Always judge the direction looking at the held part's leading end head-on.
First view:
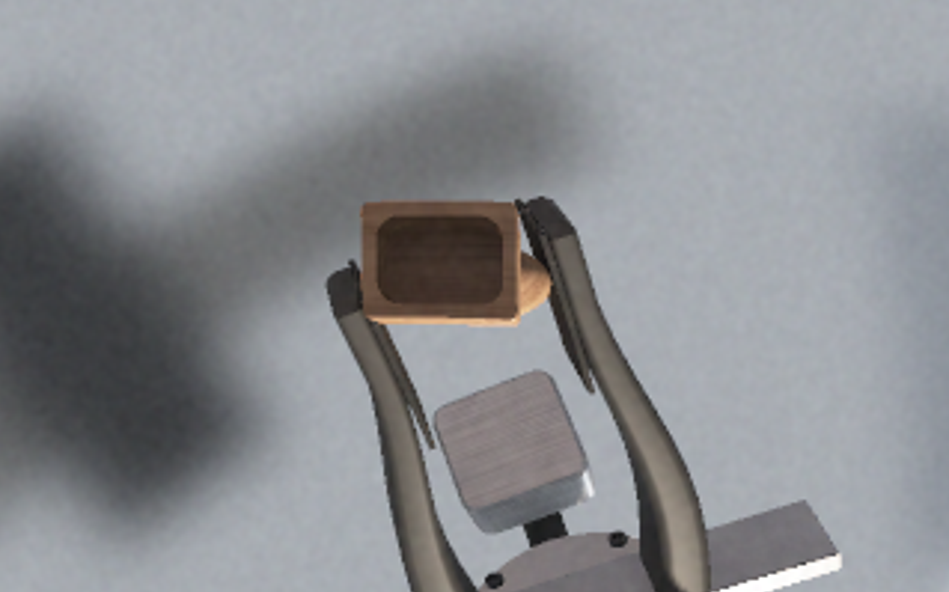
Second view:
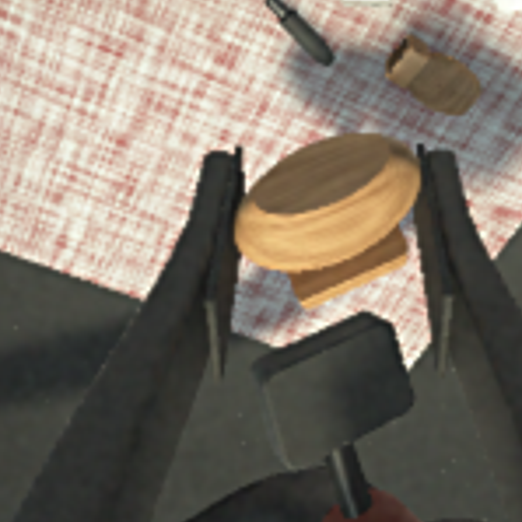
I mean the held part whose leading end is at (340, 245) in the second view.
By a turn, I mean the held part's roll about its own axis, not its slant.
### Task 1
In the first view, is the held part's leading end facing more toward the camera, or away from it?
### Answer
toward

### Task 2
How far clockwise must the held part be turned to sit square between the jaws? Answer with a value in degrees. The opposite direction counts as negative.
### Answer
-22

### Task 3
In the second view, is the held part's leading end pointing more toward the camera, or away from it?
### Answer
away

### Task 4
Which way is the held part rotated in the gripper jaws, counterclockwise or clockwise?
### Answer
clockwise
